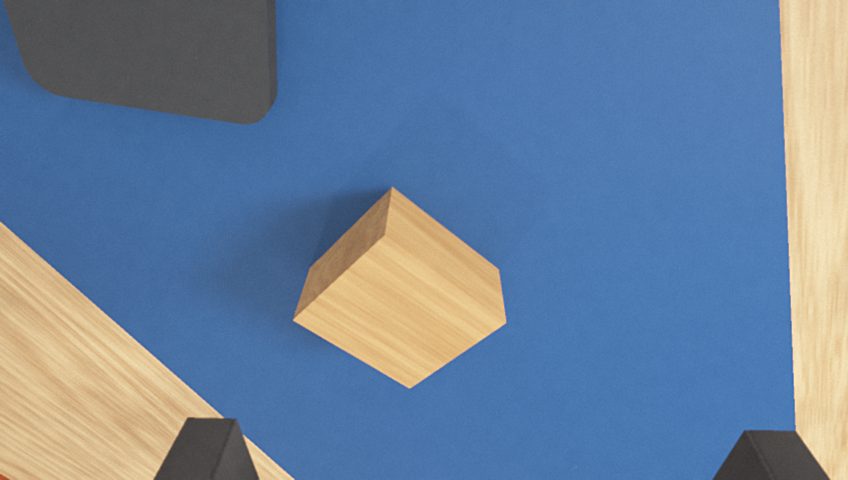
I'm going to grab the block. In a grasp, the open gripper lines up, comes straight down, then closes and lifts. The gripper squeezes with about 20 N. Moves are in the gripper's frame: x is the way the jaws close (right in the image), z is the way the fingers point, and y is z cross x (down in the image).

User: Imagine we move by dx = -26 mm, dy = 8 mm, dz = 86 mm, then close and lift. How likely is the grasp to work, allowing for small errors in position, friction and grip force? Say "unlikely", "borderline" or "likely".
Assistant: unlikely
